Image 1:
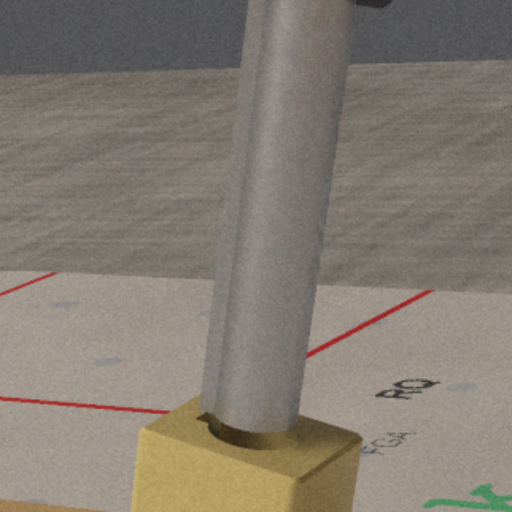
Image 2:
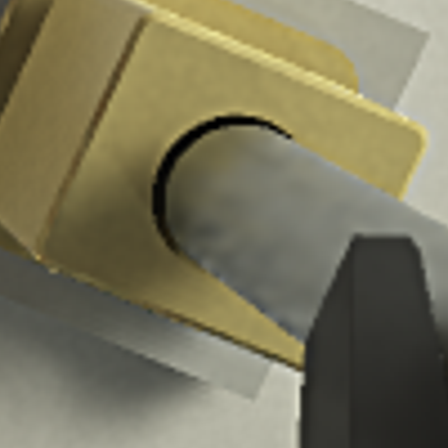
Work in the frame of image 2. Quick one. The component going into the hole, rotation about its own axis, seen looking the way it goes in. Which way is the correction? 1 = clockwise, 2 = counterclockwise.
1
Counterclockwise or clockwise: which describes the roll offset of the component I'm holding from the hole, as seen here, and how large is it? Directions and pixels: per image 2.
Counterclockwise, 22°.
